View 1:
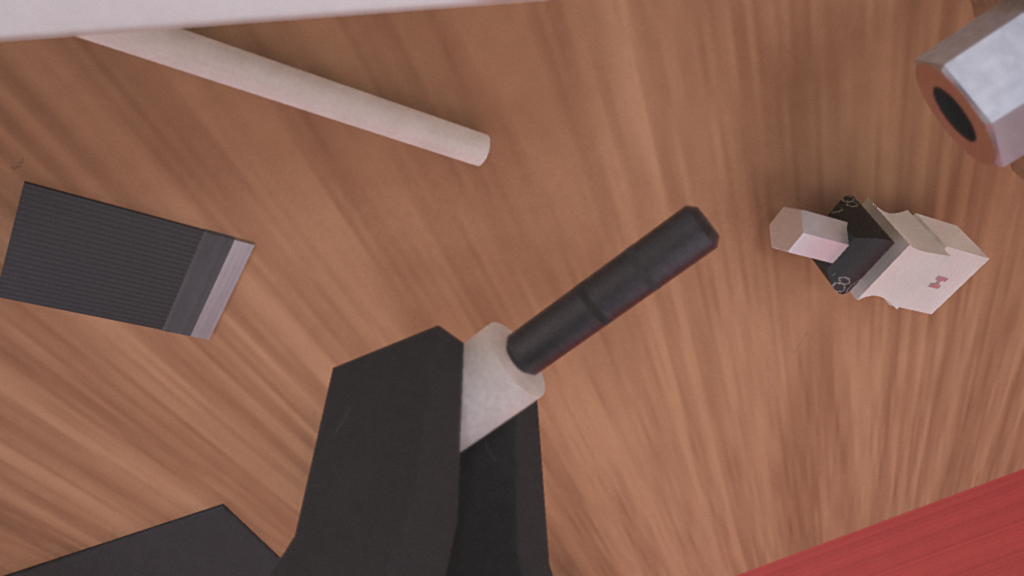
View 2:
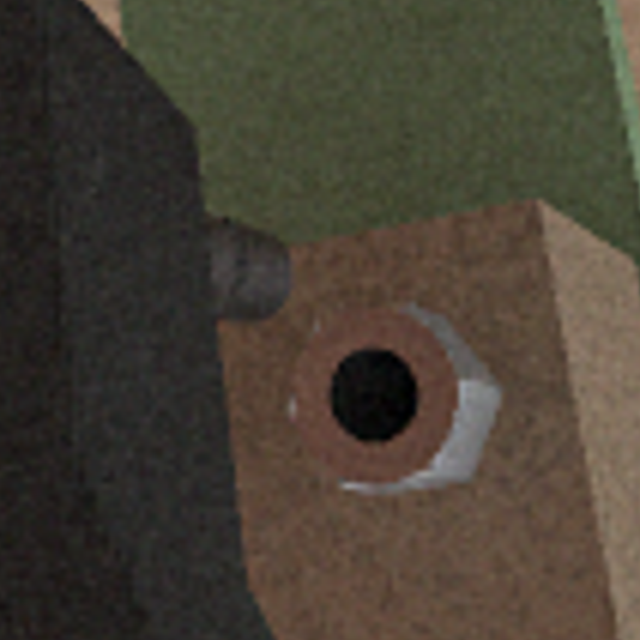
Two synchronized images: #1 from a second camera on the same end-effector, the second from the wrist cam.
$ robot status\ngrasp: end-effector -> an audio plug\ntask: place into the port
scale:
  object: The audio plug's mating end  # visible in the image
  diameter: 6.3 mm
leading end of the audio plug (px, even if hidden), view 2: (253, 276)
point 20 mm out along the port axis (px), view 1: (785, 222)
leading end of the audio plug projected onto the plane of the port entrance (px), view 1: (920, 81)
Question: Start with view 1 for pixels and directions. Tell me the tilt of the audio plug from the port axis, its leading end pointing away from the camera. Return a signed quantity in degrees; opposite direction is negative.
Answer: -1
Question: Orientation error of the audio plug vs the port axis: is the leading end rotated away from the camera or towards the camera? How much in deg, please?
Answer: 1° towards
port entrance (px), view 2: (373, 395)
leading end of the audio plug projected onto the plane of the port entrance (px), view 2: (373, 317)
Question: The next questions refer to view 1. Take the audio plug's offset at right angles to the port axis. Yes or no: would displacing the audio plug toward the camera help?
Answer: Yes
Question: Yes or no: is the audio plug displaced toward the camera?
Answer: No
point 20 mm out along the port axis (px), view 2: (287, 374)
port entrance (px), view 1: (954, 114)
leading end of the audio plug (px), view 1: (708, 221)
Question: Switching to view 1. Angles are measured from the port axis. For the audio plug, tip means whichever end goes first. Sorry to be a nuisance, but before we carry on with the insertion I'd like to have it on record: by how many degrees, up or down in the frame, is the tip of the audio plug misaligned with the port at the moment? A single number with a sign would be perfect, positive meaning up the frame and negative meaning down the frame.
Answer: +2°
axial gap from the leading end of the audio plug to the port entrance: 2.71 cm
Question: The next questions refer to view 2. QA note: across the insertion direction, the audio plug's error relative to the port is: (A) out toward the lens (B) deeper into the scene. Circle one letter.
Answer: B
